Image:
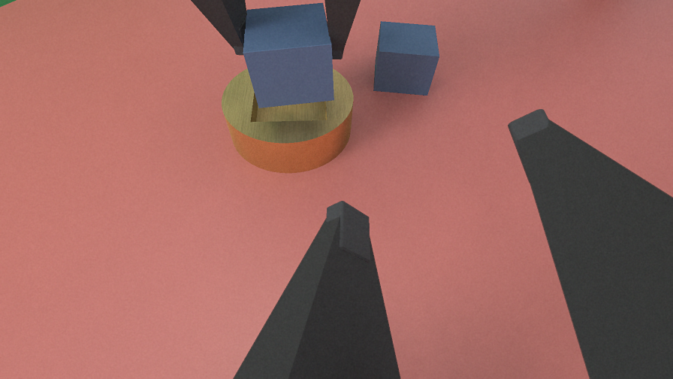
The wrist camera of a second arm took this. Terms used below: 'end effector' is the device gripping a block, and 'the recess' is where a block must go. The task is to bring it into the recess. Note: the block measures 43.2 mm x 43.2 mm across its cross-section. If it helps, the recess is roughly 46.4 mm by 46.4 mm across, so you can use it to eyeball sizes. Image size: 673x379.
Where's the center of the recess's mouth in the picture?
(289, 96)
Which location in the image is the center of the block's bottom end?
(295, 81)
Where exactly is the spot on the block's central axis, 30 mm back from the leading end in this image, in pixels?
(287, 33)
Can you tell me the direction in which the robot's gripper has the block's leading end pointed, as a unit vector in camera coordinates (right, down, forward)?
[0.03, 0.58, 0.81]
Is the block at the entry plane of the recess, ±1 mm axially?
no
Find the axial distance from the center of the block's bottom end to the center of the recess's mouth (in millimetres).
13.7 mm
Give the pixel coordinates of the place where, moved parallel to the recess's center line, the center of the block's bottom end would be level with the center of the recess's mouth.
(296, 99)
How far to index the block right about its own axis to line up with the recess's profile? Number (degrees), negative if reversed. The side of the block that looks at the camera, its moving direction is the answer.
-3
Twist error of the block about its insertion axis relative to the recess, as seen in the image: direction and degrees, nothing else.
counterclockwise 3°
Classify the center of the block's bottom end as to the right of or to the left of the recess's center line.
right
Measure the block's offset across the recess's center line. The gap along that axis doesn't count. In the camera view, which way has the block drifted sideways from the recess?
To the right
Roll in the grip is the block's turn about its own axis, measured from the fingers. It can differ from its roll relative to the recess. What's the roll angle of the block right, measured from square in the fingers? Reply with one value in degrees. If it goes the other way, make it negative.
+14
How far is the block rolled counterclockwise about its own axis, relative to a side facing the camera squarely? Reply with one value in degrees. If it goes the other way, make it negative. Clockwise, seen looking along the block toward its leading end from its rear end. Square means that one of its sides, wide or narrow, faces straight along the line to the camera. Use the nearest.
-3
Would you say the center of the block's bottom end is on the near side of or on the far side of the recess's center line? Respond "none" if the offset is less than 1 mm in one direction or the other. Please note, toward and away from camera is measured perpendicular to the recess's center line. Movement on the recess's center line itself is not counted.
near side
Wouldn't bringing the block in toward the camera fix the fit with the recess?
No
